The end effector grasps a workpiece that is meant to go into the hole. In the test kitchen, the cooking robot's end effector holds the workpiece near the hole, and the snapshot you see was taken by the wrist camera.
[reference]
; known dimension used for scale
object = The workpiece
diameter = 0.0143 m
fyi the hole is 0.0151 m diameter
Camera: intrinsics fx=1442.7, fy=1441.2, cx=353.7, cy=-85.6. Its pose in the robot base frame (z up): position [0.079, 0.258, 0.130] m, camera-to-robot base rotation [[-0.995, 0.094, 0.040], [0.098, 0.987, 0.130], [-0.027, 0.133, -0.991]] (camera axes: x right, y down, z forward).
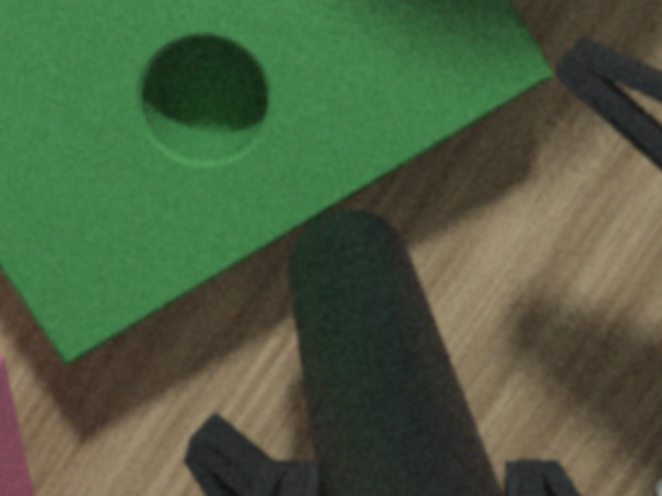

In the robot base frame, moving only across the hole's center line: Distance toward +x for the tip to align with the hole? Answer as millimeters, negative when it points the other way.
15.4

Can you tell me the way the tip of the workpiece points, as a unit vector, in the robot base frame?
[0.13, 0.00, -0.99]

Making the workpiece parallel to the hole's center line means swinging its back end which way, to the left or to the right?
left

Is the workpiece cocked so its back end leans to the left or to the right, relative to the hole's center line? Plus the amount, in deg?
7° right

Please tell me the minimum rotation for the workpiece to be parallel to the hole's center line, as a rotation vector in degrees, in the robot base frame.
[0, 7, 0]

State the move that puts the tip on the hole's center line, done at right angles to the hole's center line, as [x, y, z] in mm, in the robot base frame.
[15.4, -20.1, 0.0]

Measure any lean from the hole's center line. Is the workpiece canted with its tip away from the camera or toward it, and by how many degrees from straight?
Tip away from the camera, 3°

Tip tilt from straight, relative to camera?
3° away from the camera.

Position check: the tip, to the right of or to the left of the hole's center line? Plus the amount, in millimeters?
21.3 mm right

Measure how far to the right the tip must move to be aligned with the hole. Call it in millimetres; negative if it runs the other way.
-21.3

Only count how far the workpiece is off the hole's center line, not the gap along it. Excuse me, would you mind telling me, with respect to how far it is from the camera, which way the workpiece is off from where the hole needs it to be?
Too far from the camera

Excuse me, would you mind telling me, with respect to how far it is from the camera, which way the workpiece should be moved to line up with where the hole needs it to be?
Nearer the camera
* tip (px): x=349, y=268
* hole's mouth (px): x=204, y=100
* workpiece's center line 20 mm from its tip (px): x=368, y=339
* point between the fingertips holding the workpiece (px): x=412, y=481
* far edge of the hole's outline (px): x=189, y=160
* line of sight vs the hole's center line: 17°
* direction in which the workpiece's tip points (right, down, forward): [-0.10, -0.12, 0.99]
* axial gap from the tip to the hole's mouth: 5.0 mm
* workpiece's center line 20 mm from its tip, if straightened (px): x=343, y=342
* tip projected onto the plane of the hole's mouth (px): x=350, y=253
